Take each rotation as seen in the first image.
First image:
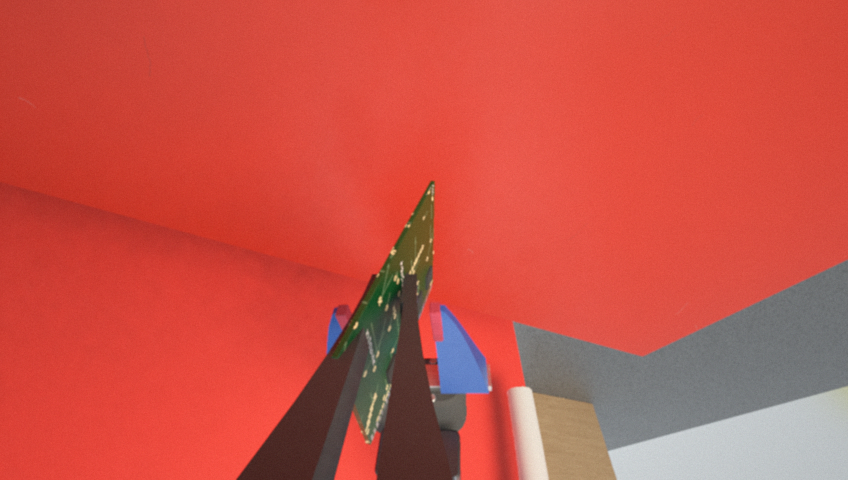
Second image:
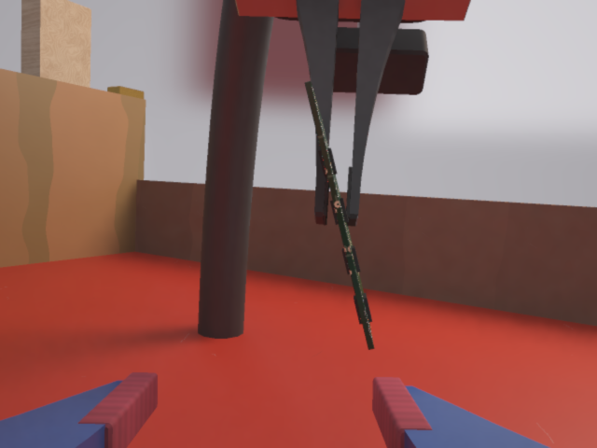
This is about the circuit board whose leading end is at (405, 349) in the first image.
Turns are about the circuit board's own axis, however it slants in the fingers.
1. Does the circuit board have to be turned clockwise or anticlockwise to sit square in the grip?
anticlockwise
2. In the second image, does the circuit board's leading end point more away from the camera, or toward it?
toward
